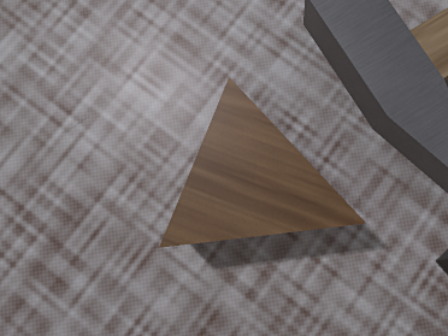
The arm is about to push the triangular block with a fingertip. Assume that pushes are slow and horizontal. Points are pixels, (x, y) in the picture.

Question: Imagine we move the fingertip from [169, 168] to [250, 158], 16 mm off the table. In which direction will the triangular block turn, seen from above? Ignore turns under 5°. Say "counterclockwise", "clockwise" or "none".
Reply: clockwise
